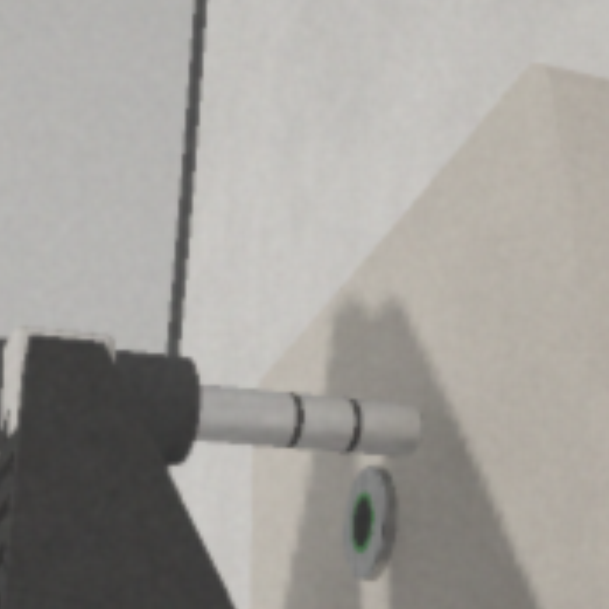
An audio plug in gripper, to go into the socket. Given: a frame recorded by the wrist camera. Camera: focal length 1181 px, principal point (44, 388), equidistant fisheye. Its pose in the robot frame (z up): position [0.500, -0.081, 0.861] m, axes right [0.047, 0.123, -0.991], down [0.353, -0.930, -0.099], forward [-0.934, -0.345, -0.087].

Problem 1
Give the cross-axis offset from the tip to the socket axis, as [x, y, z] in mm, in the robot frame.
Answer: [-13.2, -18.8, 0.0]
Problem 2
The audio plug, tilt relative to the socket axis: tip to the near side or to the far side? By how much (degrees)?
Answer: 8 degrees to the far side
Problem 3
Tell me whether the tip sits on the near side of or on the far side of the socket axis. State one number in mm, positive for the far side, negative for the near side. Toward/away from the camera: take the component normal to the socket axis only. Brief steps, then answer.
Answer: Tip at (414, 431), socket at (362, 522)
Gap along the axis ≈ 1.8 mm
Pushed straight in, it lands at (427, 432)
Its miss has a component of 57.2 px to the near side
Scale that way ≈ 2.93 px/mm
Offset = 57.2 / 2.93 = 19.5 mm
Answer: -19.5
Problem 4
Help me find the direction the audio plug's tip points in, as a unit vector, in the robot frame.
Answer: [-0.13, -0.04, -0.99]
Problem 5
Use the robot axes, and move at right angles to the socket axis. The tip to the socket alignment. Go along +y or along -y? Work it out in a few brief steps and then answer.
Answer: Move toward the bottom of the picture ≈ 12.1 mm, along [0.39, -0.92, 0.00]
Move to the far side ≈ 19.5 mm, along [-0.92, -0.39, 0.00]
y: 12.1 × -0.92 + 19.5 × -0.39 = -18.7 mm
Answer: -y
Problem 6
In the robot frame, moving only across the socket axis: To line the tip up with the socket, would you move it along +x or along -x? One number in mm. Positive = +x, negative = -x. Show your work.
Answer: Move toward the bottom of the picture ≈ 12.1 mm, along [0.39, -0.92, 0.00]
Move to the far side ≈ 19.5 mm, along [-0.92, -0.39, 0.00]
x: 12.1 × 0.39 + 19.5 × -0.92 = -13.2 mm
Answer: -13.2
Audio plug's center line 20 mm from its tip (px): (264, 418)
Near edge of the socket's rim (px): (371, 524)
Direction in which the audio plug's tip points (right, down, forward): [0.97, 0.09, 0.22]
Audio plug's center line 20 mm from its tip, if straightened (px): (256, 415)
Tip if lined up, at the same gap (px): (350, 521)
